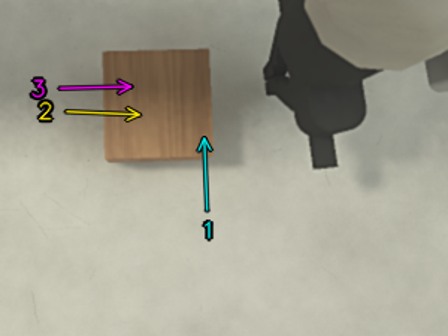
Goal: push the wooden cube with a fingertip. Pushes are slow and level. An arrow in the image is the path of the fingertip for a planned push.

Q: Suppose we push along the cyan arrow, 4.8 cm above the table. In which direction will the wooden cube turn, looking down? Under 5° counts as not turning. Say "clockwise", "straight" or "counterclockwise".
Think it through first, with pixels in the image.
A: The push goes from [207, 210] to [204, 138].
In the image, it goes mostly up.
The center of mass is at [155, 109].
The push's line passes right of the center of mass.
Pushing up, right of the center of mass, turns it counterclockwise.
Answer: counterclockwise
